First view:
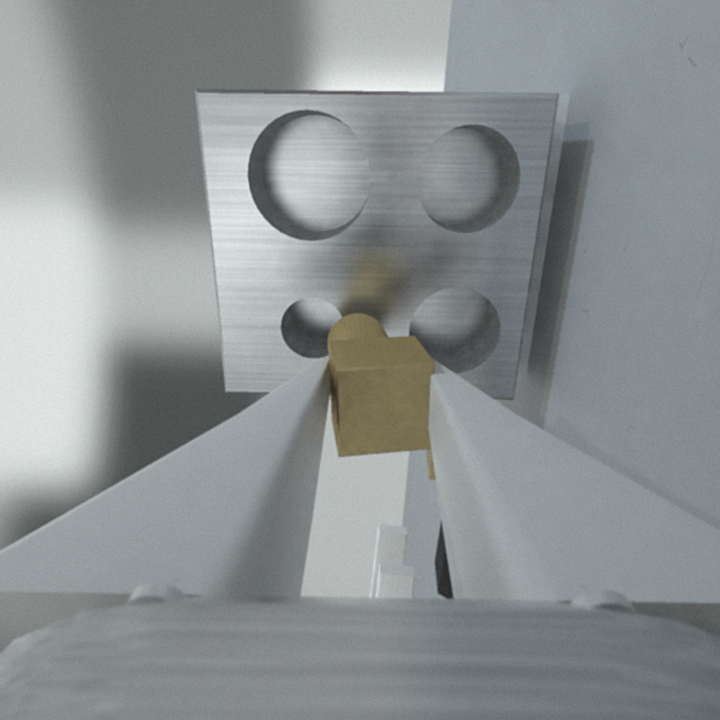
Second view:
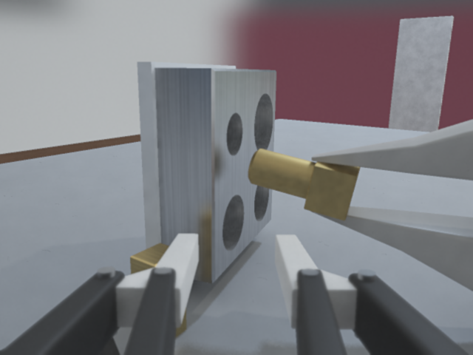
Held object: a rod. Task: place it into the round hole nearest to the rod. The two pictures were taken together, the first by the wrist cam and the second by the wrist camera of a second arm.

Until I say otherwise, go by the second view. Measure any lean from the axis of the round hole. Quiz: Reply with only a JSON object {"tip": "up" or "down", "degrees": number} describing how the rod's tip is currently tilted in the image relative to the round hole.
{"tip": "up", "degrees": 9}
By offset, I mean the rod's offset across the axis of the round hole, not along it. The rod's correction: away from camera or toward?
Toward the camera.
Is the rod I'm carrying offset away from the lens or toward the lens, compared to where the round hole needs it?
It's offset away from the lens.
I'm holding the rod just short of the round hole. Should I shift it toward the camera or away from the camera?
I should shift it toward the camera.
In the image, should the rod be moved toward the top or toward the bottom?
Top
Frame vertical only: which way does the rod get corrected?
Toward the top
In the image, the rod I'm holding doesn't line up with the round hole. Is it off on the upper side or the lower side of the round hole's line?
lower
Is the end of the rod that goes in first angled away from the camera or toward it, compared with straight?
toward
